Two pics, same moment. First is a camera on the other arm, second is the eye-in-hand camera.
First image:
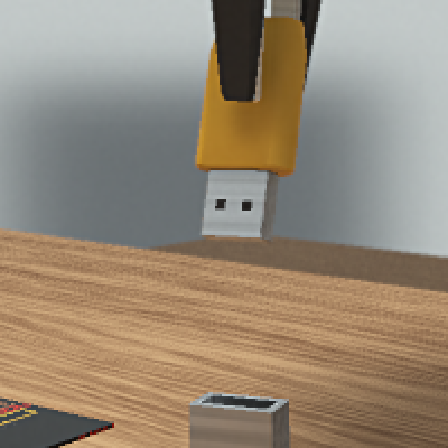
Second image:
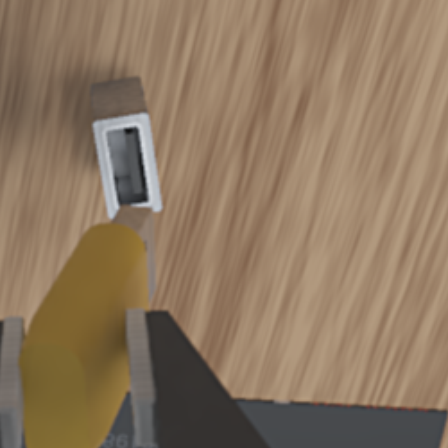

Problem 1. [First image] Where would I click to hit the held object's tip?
[236, 239]
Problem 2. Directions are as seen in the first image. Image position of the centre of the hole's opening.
[239, 402]
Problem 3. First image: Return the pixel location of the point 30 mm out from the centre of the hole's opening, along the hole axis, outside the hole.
[236, 227]
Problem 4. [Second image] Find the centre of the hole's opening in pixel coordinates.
[128, 167]
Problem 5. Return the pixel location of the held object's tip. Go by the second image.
[138, 247]
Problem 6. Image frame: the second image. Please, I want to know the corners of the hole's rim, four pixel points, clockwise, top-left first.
[105, 130], [138, 125], [150, 202], [117, 207]
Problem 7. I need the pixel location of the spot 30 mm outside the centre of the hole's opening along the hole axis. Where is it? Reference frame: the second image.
[139, 253]
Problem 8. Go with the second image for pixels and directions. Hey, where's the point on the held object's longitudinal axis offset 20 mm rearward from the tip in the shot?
[100, 320]
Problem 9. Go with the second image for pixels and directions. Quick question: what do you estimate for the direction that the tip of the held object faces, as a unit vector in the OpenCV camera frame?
[0.28, -0.52, 0.81]
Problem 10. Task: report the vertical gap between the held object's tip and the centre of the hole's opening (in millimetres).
27.8 mm
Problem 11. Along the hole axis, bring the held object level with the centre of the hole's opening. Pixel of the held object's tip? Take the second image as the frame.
[127, 168]
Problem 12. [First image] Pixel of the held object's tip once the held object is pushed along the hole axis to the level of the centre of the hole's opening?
[238, 402]
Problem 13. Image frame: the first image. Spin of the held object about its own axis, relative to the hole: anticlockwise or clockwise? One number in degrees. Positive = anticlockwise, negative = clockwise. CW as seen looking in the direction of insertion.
-5.8
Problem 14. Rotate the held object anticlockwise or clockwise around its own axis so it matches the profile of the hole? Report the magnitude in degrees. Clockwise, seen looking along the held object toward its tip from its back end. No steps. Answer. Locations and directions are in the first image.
anticlockwise, 5.8°
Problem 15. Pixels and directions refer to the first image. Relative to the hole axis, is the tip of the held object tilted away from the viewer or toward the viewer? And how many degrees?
toward, 14.7°
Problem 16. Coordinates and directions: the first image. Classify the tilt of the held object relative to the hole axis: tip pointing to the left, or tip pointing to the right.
left
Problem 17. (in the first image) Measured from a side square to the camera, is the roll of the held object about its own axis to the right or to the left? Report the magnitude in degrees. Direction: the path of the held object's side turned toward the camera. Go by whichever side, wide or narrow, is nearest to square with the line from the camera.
left, 30.2°
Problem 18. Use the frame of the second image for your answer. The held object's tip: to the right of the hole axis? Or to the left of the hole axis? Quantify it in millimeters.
left, 0.1 mm
